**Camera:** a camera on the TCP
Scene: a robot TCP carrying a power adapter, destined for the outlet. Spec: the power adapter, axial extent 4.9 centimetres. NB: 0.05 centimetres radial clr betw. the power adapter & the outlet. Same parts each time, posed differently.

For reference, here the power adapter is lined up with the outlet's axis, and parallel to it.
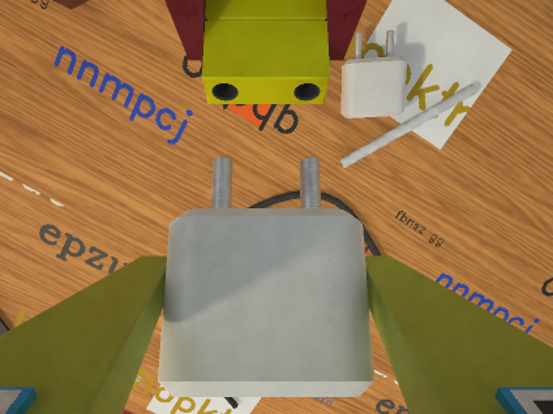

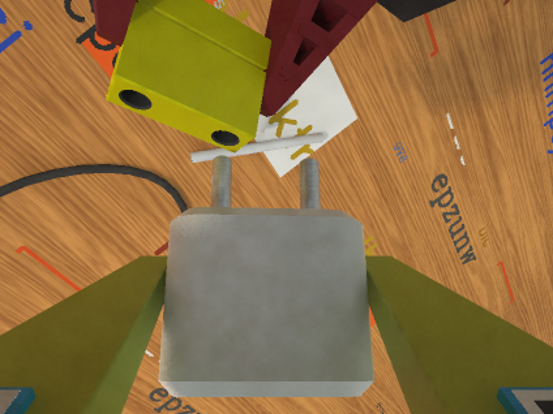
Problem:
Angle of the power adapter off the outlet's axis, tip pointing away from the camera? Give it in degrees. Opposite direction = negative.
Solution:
4
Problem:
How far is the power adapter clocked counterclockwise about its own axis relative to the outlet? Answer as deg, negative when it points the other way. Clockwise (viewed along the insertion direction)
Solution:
29
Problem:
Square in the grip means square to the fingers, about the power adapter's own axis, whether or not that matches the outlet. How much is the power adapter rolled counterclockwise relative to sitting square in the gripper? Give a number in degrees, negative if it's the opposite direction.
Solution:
-3
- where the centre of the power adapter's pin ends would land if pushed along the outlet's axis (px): x=266, y=153
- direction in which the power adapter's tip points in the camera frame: [0.00, -0.96, 0.29]
